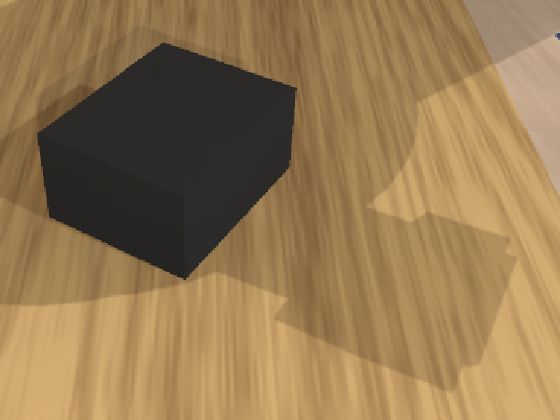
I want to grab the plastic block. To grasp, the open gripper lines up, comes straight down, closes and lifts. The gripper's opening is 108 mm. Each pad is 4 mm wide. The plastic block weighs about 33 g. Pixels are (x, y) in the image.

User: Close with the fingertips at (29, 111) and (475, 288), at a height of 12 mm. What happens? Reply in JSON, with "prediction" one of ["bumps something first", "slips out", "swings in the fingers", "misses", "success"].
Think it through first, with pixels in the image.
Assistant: Way in: clear.
The fingers overlap it by 11 mm from their tips.
Width at the pads: 36 mm
Once gripped, the pads press on it about 5° from head-on.
Weight: about 33 g
Center of mass: (173, 152), 5 mm horizontally from the middle of where it's gripped
The pads can hold that.
Answer: {"prediction": "success"}
